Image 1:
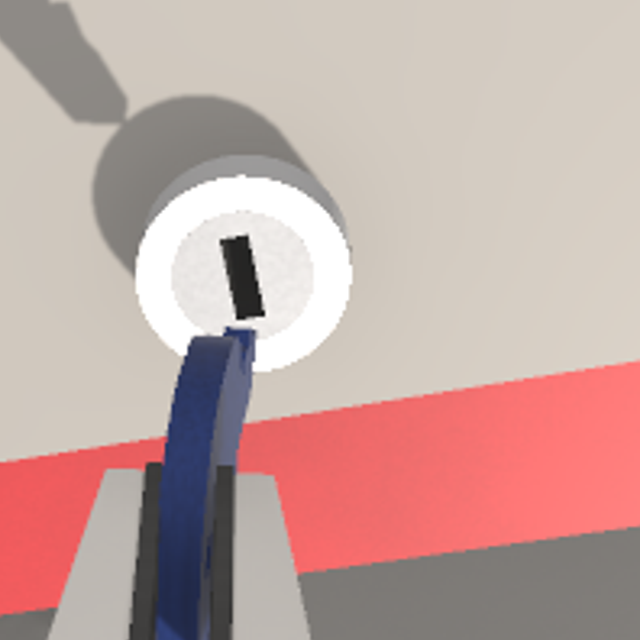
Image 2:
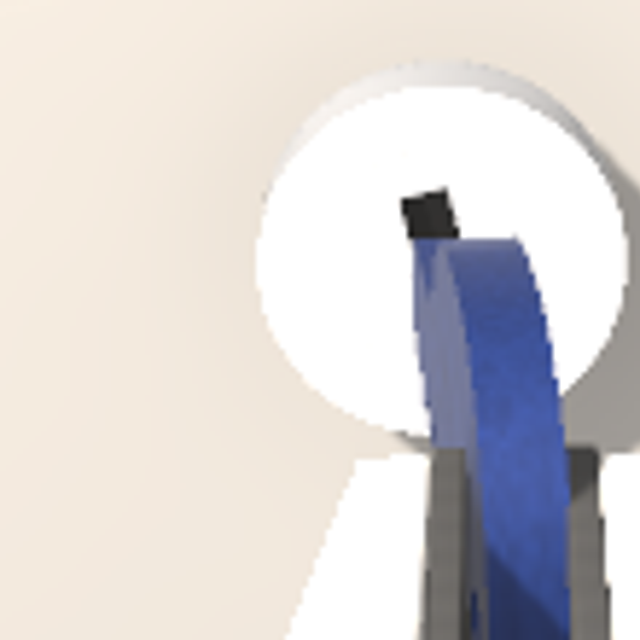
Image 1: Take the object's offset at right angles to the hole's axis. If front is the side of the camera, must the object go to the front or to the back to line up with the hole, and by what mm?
To the front, 2 mm.
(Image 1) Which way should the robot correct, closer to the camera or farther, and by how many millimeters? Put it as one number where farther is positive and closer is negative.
-2 mm
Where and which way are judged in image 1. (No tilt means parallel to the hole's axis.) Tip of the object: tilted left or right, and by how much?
Right by 5°
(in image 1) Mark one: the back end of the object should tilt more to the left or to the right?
right
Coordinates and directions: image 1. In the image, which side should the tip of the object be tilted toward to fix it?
Left
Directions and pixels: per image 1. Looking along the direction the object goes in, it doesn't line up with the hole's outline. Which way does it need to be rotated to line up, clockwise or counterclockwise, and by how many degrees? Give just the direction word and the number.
counterclockwise 14
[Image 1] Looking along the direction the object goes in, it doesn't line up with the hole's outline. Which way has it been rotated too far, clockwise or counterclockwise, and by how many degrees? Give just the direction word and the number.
clockwise 14
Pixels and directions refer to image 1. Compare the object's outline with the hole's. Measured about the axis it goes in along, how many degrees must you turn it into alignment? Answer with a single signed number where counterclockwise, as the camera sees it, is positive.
+14 degrees
